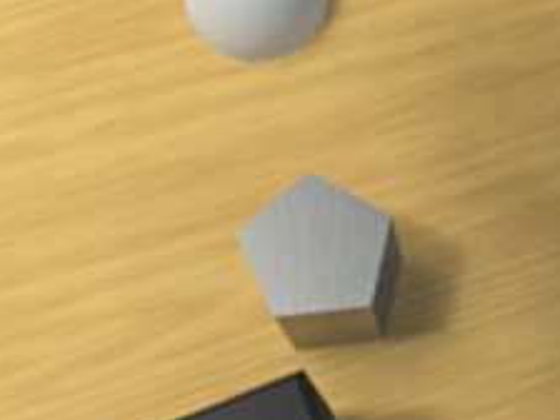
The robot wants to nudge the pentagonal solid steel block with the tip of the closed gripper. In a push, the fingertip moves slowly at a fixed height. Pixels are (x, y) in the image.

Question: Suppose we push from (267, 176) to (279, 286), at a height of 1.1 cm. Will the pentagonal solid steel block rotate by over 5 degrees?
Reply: Yes
